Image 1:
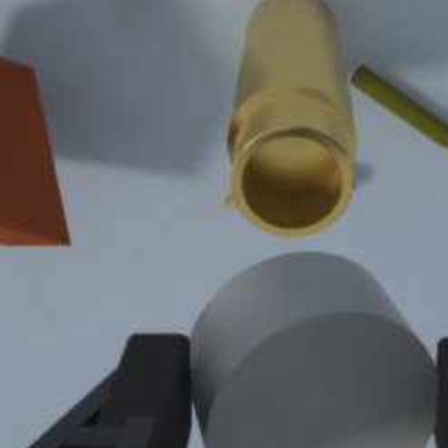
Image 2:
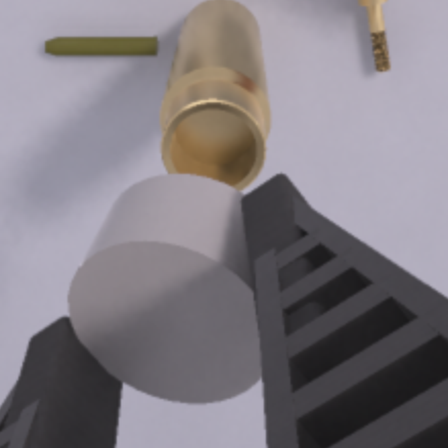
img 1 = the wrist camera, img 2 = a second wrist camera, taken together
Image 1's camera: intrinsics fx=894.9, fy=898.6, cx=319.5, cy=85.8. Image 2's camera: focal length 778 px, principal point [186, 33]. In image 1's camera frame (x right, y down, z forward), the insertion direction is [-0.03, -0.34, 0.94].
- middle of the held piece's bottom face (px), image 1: [293, 348]
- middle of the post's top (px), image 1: [292, 183]
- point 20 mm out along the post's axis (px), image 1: [291, 238]
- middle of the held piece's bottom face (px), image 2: [194, 251]
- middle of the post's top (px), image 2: [213, 150]
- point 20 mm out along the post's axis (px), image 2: [210, 192]
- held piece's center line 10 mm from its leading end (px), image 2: [177, 297]
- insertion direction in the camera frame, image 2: [0.06, -0.25, 0.97]
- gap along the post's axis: 44.9 mm
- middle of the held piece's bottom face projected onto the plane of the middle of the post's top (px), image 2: [204, 140]
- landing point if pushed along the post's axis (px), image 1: [293, 197]
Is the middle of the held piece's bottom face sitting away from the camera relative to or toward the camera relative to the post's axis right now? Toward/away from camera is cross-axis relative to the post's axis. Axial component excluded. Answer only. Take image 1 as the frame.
away
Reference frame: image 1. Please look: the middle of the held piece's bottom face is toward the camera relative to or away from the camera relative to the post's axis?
away
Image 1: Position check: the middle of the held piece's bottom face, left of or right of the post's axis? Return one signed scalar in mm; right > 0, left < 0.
0.2
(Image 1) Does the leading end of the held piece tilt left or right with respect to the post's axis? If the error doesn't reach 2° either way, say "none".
left
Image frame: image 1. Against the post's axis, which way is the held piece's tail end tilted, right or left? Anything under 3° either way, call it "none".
right
